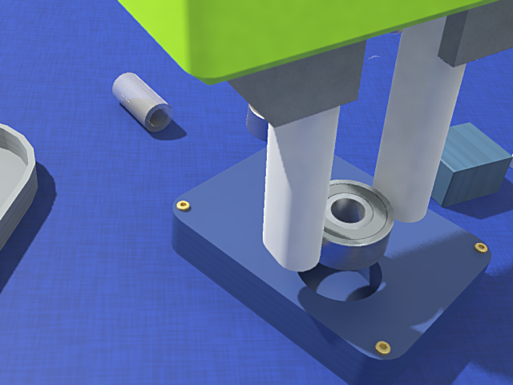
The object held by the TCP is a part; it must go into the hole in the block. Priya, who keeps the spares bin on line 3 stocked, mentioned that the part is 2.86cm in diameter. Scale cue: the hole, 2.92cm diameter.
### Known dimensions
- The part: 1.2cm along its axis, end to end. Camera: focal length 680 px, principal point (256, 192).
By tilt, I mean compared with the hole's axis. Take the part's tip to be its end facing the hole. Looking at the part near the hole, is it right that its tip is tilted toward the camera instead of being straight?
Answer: No
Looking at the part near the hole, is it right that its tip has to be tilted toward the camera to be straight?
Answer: Yes
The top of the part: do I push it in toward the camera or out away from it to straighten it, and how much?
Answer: Out away from the camera, 6 degrees
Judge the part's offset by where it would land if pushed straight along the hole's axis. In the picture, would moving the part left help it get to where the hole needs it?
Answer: No
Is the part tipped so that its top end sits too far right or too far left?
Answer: left
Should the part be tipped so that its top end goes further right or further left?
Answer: right
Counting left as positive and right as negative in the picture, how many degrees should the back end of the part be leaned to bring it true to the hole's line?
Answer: -2°
